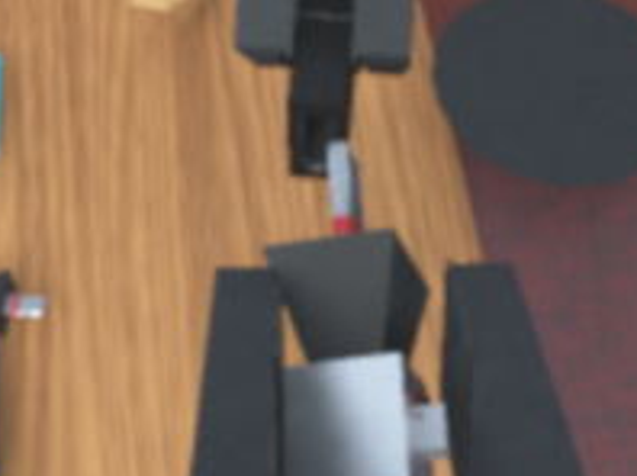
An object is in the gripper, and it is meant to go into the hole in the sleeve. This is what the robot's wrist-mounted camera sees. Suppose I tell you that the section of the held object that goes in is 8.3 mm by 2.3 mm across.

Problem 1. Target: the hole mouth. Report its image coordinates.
(316, 142)

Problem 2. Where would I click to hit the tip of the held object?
(344, 156)

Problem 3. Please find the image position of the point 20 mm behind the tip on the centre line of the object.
(354, 320)

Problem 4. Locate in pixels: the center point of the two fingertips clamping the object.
(363, 333)

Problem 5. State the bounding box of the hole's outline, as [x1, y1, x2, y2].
[303, 116, 329, 167]

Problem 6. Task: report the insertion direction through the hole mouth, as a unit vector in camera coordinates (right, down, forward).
[0.12, -0.82, 0.56]

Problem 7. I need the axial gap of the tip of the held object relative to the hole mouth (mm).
1.8

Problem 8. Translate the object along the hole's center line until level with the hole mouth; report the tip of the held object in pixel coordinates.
(345, 145)

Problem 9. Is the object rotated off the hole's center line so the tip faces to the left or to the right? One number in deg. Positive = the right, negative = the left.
-9

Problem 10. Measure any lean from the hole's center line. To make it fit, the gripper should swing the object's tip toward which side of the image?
Right

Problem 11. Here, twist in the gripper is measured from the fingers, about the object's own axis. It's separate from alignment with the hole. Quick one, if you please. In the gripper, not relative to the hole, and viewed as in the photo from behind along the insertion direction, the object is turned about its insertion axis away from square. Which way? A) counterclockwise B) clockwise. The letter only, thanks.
A

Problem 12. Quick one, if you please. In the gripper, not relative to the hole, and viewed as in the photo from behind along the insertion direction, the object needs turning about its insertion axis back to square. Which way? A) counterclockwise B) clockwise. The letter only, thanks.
B

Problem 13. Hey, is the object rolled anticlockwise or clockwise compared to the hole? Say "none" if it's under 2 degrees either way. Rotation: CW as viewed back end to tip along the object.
anticlockwise

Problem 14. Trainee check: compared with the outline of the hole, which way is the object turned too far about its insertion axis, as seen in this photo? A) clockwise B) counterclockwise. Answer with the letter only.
B

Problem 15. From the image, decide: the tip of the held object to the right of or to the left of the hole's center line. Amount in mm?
3.4 mm right

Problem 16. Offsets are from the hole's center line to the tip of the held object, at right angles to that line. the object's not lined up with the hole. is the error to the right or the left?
to the right

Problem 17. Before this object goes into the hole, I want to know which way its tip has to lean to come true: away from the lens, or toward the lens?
Away from the lens

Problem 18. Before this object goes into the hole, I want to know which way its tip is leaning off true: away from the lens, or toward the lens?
Toward the lens

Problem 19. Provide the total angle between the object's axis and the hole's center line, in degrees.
19
